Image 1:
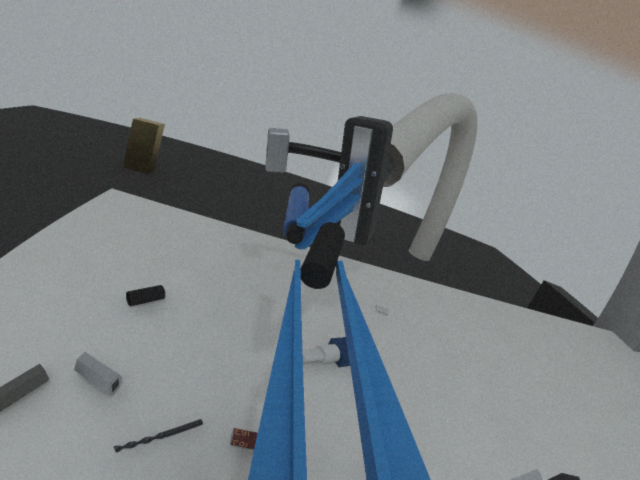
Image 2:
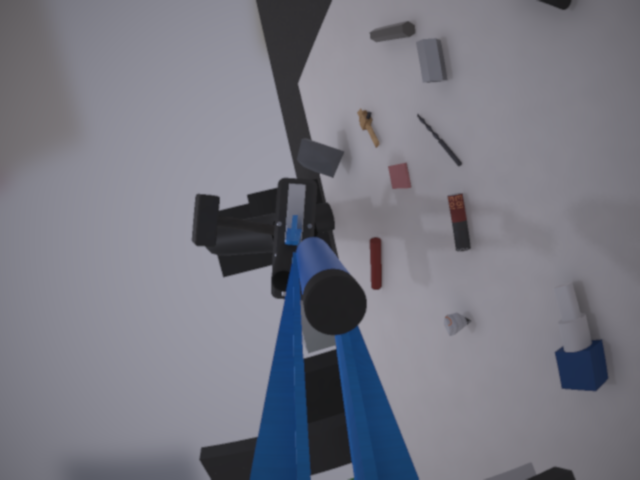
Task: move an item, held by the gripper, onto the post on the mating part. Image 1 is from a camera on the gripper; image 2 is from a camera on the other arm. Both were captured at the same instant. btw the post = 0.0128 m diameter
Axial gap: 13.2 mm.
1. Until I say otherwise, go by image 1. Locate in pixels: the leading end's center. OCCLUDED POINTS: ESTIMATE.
[331, 233]
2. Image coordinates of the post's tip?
[294, 241]
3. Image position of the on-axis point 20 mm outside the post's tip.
[292, 257]
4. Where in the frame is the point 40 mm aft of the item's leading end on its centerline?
[316, 273]
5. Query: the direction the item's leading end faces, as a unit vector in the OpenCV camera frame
[0.24, -0.50, 0.83]
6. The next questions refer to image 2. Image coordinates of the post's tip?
[310, 248]
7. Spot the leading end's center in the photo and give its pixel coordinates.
[284, 280]
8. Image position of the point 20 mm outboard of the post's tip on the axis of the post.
[308, 243]
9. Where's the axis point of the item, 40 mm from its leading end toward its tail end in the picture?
[288, 253]
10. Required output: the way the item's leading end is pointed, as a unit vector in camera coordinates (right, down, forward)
[0.01, 0.37, -0.93]
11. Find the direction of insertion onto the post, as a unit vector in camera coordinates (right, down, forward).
[0.08, 0.14, -0.99]
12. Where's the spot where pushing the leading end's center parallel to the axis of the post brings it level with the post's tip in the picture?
[283, 287]
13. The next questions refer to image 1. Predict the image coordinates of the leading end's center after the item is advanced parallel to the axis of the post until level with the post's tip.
[330, 224]
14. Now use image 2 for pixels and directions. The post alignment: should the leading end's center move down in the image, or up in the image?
up
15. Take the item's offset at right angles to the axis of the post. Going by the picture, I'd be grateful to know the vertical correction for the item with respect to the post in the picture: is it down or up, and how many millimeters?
Up, 21.8 mm
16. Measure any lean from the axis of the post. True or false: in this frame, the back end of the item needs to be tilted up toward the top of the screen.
False
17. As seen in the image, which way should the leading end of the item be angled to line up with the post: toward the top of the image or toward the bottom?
top
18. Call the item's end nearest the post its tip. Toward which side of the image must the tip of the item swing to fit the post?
Right
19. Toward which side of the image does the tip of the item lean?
Left
